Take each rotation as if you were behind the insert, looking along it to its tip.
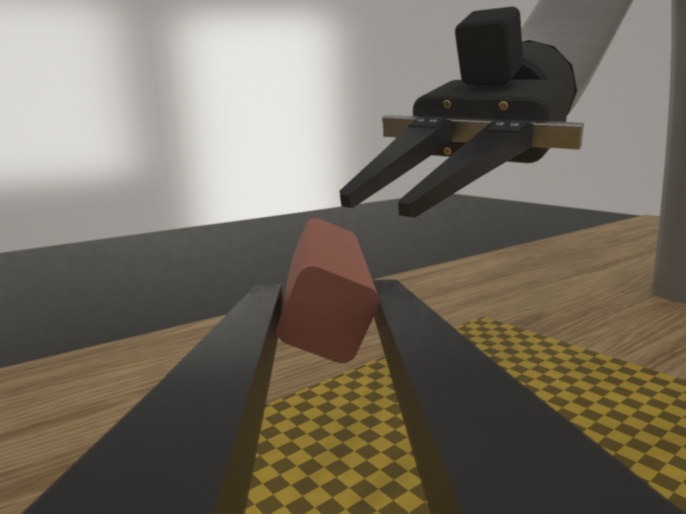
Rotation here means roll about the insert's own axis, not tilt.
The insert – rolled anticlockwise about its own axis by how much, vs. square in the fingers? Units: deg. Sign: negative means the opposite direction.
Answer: -25
